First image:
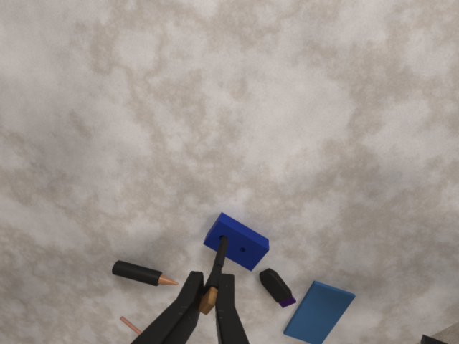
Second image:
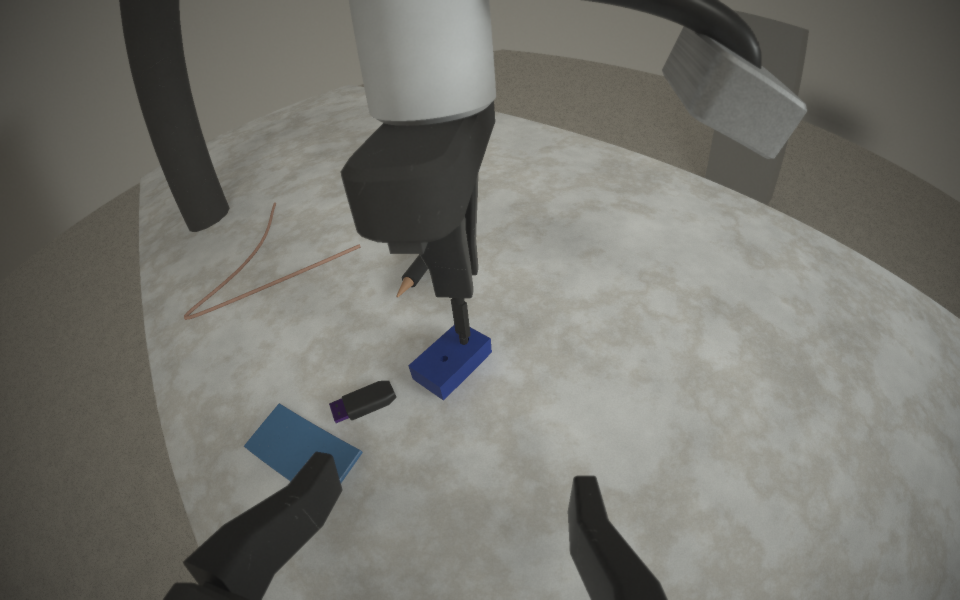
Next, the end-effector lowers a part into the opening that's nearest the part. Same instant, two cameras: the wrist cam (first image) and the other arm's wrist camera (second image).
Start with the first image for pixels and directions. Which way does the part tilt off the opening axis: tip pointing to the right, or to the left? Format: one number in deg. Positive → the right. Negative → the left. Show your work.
Tip at (224,238)
50 mm back along its center line: (212,289)
If it were straight, that would be at (212,290)
The difference has a component of 0.5 px to the left
At about 1.74 px/mm, that's 0.5 / 1.74 = 0.3 mm
Its back end leans asin(0.3 / 50) = 0° that way
=> 0
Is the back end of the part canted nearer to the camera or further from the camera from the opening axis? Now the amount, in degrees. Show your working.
If it were straight, the part would be seen about 36° from end-on
It's seen about 35° from end-on
Its back end leans 36 - 35 = 1° nearer to the camera, so its tip points further from the camera
=> nearer, 1 degree
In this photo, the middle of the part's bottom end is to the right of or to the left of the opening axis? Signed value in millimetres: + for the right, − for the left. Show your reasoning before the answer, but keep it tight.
Tip at (224,238), opening at (222,238)
Gap along the axis ≈ 0.2 mm
Pushed straight in, it lands at (225,238)
Its miss has a component of 2.4 px to the right
Scale that way ≈ 1.27 px/mm
Offset = 2.4 / 1.27 = 1.9 mm
=> +1.9
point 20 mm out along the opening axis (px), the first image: (218,255)
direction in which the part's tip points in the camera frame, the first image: [0.12, -0.32, 0.94]
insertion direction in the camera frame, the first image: [0.12, -0.33, 0.93]
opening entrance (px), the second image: (464,339)
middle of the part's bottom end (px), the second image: (464,341)
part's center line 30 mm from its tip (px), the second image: (459,306)
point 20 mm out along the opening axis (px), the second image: (460,316)
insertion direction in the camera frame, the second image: [0.08, 0.73, 0.68]
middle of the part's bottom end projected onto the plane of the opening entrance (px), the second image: (464,342)
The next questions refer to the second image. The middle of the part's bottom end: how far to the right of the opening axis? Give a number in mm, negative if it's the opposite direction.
-0.5
